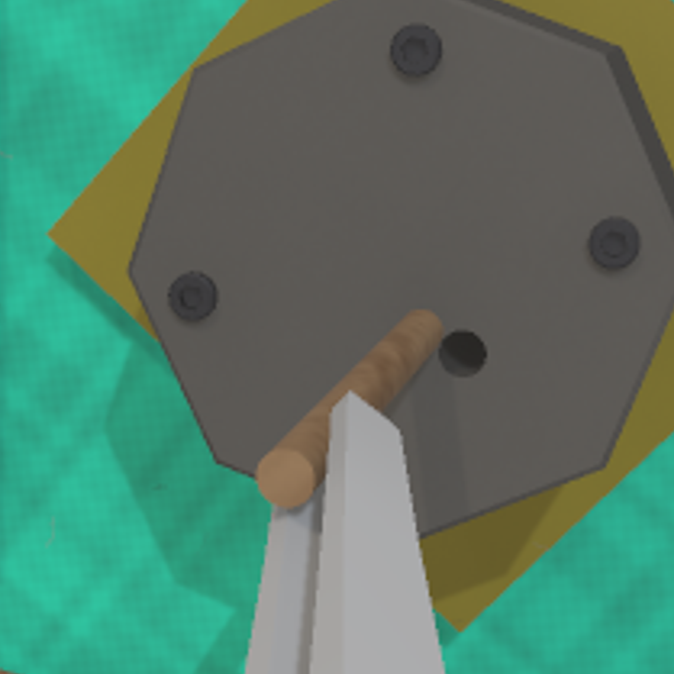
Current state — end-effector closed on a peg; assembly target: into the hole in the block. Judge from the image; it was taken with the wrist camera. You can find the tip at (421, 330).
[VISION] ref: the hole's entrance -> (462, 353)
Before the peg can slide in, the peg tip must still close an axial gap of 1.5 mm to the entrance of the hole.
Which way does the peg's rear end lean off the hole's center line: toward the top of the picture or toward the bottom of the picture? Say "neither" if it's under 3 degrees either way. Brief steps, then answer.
Tip at (421, 330)
50 mm back along its center line: (300, 462)
If it were straight, that would be at (321, 439)
The difference has a component of 24.3 px toward the bottom of the picture
At about 12.3 px/mm, that's 24.3 / 12.3 = 2.0 mm
Its rear end leans asin(2.0 / 50) = 2° that way, so its tip points toward the top of the picture
Answer: neither
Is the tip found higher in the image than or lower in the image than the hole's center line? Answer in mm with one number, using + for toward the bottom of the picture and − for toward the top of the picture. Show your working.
Tip at (421, 330), hole at (462, 353)
Gap along the axis ≈ 1.5 mm
Pushed straight in, it lands at (423, 328)
Its miss has a component of 24.0 px toward the top of the picture
Scale that way ≈ 9.26 px/mm
Offset = 24.0 / 9.26 = 2.6 mm
Answer: -2.6
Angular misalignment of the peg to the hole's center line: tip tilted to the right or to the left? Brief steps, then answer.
Tip at (421, 330)
50 mm back along its center line: (300, 462)
If it were straight, that would be at (321, 439)
The difference has a component of 21.8 px to the left
At about 12.39 px/mm, that's 21.8 / 12.39 = 1.8 mm
Its rear end leans asin(1.8 / 50) = 2° that way, so its tip points to the right
Answer: Right
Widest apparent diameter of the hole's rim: 48 px
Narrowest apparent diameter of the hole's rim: 47 px
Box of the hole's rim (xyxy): [438, 330, 486, 377]
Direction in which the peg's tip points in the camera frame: [0.23, -0.27, 0.93]
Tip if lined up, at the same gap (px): (460, 356)
